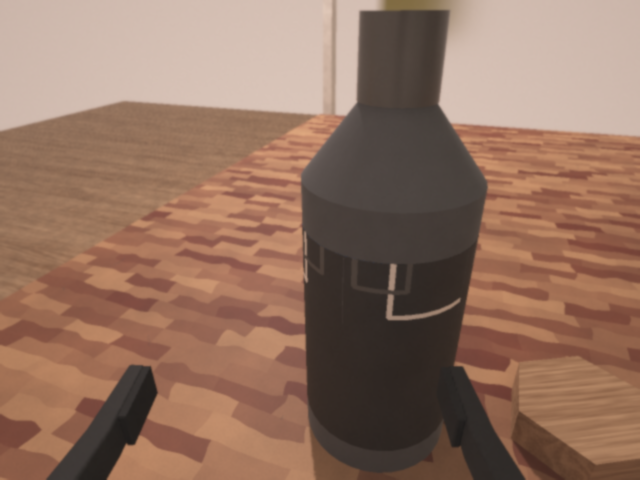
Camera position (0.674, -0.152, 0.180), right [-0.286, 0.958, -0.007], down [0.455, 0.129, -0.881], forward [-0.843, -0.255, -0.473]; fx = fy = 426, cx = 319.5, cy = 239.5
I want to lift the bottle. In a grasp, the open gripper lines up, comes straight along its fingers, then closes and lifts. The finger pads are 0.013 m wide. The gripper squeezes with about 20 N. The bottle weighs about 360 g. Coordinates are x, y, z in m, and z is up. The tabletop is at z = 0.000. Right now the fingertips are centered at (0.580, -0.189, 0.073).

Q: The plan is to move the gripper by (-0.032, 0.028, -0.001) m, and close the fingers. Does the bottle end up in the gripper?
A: No
